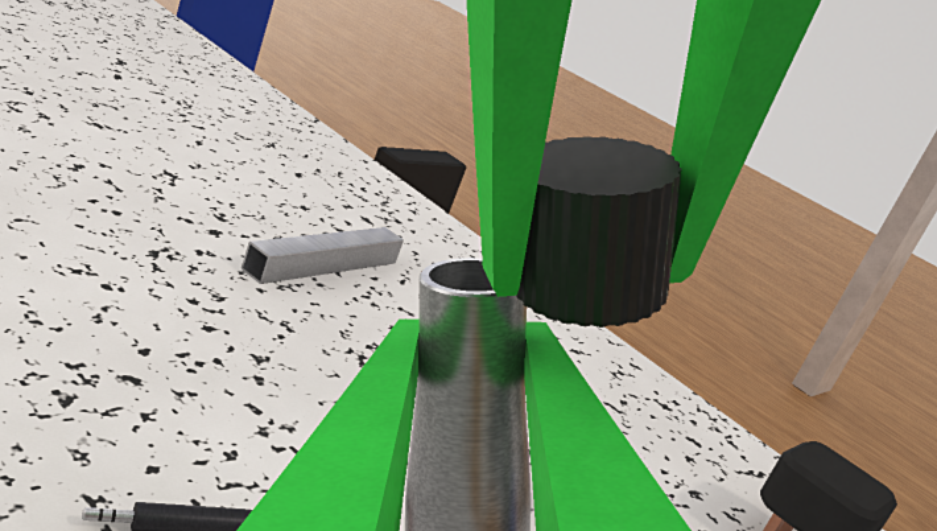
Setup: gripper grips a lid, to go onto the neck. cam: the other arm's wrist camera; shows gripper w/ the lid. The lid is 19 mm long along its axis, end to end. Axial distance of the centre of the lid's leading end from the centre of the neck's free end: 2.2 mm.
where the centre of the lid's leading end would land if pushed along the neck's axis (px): (589, 302)
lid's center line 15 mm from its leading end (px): (596, 192)
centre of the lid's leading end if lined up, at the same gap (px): (473, 262)
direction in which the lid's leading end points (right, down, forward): [0.01, 0.89, 0.46]
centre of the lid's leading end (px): (590, 288)
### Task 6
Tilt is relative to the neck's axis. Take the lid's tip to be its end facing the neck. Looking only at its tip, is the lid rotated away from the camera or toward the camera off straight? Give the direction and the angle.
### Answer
Away from the camera, 7°
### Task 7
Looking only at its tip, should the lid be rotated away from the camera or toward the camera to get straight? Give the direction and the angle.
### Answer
Toward the camera, 7°
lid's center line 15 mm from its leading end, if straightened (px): (596, 188)
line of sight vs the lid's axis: 62°
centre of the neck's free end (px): (473, 275)
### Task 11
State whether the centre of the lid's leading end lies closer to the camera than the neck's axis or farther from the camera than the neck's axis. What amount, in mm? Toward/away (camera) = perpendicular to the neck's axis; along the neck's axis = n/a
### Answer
closer, 9.1 mm
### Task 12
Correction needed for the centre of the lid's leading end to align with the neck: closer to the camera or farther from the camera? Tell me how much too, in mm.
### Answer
farther, 9.1 mm
